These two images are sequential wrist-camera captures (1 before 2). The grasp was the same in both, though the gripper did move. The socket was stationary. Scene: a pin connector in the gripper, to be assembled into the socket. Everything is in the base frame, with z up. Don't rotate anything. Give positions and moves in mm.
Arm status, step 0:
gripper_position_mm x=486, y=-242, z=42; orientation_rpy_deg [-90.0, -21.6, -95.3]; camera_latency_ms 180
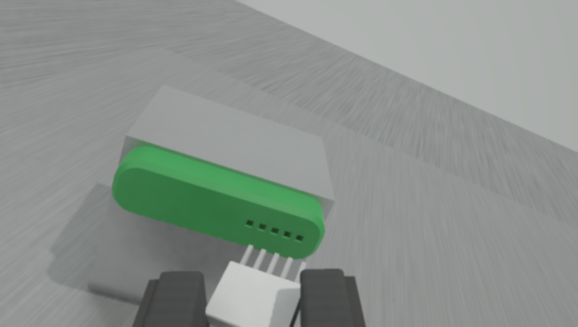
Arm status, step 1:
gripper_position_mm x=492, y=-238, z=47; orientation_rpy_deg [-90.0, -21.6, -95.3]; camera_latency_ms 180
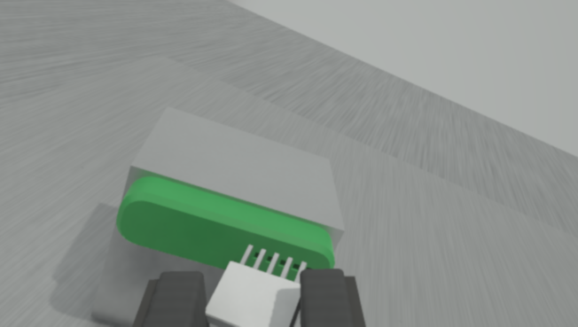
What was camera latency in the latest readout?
180 ms
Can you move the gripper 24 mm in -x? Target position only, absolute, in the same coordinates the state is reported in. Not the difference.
x=468, y=-238, z=47
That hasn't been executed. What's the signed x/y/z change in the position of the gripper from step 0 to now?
x=6, y=4, z=5
